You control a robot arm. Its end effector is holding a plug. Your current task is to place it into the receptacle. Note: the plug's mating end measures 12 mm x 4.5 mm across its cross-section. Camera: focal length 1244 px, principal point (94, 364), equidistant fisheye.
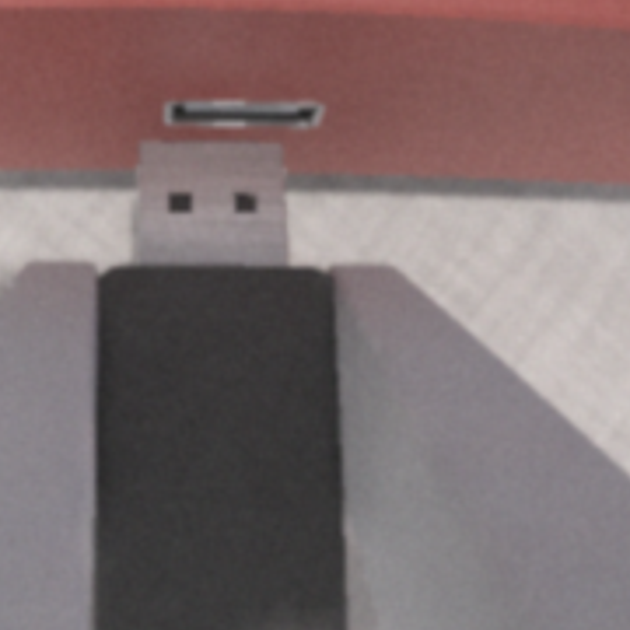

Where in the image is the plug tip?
(209, 152)

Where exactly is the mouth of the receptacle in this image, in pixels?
(243, 114)

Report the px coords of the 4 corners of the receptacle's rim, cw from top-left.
(172, 103), (319, 106), (310, 124), (169, 122)

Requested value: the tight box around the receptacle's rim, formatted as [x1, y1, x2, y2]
[169, 103, 319, 124]

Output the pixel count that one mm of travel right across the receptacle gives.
11.8

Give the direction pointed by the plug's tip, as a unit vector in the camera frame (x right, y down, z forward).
[0.01, -0.95, 0.30]

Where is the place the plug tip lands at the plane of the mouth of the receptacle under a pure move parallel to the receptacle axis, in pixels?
(208, 114)

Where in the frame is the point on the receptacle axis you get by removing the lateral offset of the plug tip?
(244, 152)

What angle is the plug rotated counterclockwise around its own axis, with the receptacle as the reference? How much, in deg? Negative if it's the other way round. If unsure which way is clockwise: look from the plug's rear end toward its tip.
0.0

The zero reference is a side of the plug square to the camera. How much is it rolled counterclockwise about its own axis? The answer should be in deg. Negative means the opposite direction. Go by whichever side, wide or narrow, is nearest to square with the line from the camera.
-4.8

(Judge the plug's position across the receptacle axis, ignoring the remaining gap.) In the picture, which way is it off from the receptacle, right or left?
left

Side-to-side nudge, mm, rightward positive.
2.9 mm

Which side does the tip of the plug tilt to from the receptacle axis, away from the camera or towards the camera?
away

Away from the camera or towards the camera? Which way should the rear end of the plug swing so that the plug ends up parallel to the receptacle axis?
away
